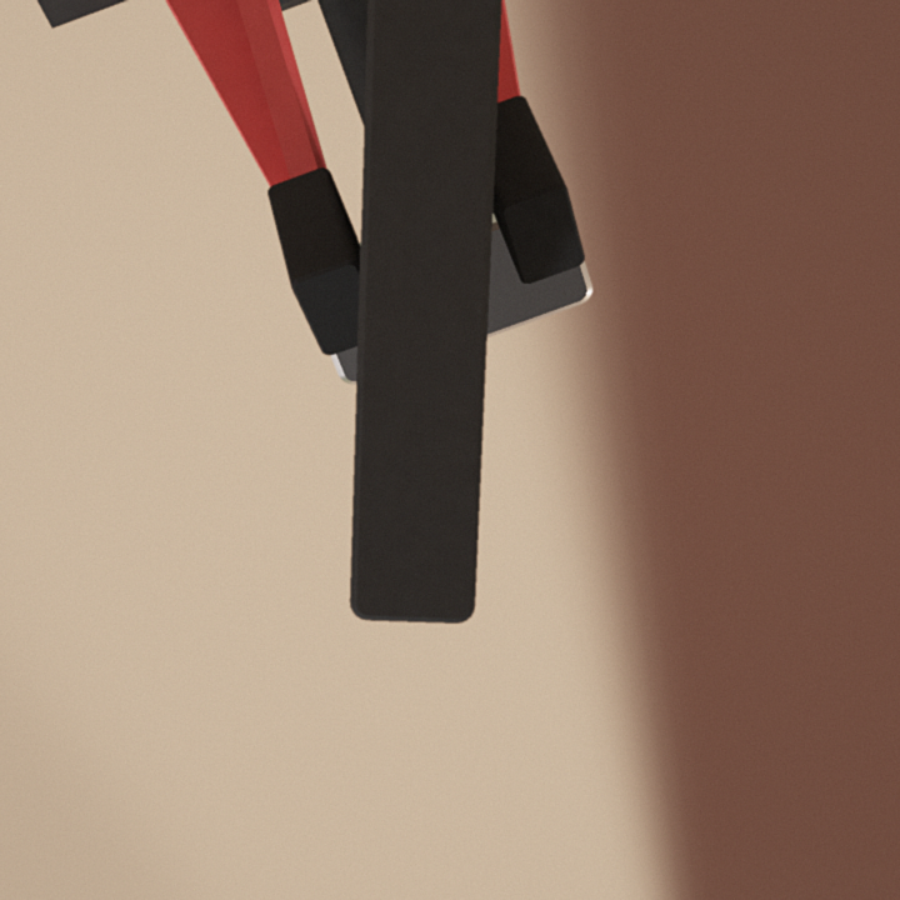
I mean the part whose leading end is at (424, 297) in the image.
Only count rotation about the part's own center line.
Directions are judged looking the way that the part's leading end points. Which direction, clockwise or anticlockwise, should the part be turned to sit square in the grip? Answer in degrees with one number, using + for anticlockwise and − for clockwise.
-22

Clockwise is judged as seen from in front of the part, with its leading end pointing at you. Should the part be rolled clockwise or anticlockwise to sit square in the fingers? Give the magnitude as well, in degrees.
Anticlockwise, 22°

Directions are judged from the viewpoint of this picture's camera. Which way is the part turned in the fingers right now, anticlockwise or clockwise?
Clockwise

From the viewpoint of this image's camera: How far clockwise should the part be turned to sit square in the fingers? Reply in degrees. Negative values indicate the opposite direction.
-22
